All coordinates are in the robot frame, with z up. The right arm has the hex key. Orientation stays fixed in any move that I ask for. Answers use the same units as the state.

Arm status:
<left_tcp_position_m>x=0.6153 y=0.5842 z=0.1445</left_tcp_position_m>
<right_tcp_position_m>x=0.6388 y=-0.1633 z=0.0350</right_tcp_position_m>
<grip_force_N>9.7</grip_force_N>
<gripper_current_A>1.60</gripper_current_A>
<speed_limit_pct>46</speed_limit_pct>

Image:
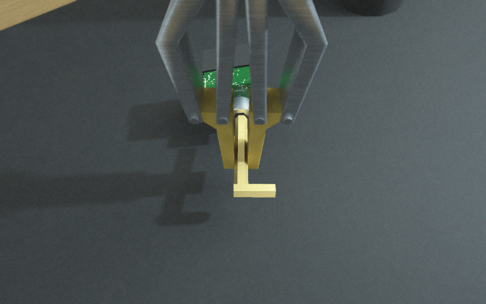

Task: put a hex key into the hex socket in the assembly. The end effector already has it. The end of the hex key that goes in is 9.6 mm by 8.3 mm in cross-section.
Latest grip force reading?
9.7 N
